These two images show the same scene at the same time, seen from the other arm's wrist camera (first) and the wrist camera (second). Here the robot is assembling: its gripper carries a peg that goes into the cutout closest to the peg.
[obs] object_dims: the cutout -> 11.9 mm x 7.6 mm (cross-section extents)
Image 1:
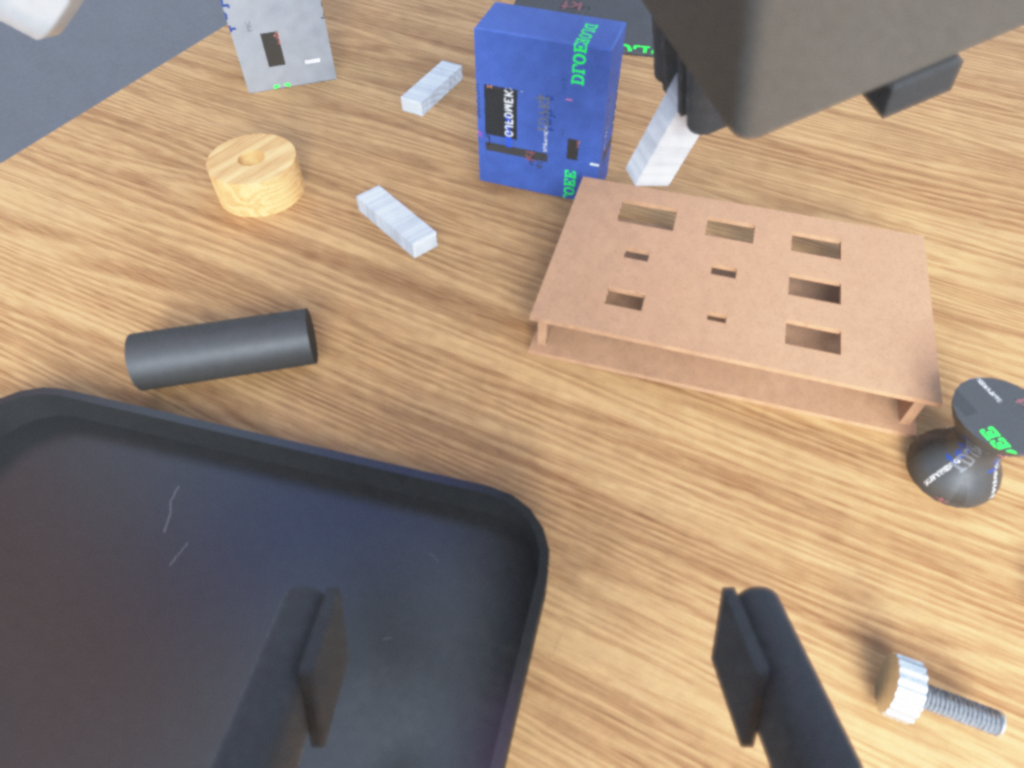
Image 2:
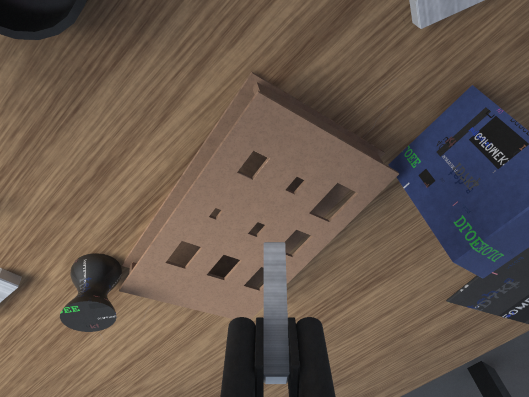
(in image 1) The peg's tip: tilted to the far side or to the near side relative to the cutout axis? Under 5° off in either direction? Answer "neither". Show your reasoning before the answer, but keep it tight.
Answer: Tip at [646, 178]
10 mm back along its center line: [663, 148]
If it were straight, that would be at [651, 145]
The difference has a component of 0.1 px to the near side
At about 2.18 px/mm, that's 0.1 / 2.18 = 0.0 mm
Its tail end leans asin(0.0 / 10) = 0° that way
=> neither

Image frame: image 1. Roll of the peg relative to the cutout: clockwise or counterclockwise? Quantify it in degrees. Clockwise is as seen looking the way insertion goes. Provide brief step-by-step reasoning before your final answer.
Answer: Across its tip, its midline runs from [631, 178] to [660, 178]
Matched to the cutout, that would run from [629, 170] to [662, 185]
So it's rolled about 36° counterclockwise
=> 36° counterclockwise
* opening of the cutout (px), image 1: [624, 298]
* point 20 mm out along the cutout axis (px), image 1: [633, 251]
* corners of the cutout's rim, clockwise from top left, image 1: [609, 287], [645, 294], [641, 310], [604, 303]
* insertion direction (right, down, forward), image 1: [0.00, 0.62, 0.78]
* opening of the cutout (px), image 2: [253, 165]
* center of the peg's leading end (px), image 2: [274, 249]
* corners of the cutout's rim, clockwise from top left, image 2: [253, 151], [269, 158], [252, 179], [237, 172]
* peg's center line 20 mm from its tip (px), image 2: [275, 310]
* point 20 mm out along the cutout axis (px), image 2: [261, 197]
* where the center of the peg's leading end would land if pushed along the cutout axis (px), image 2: [253, 165]
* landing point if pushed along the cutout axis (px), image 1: [624, 298]
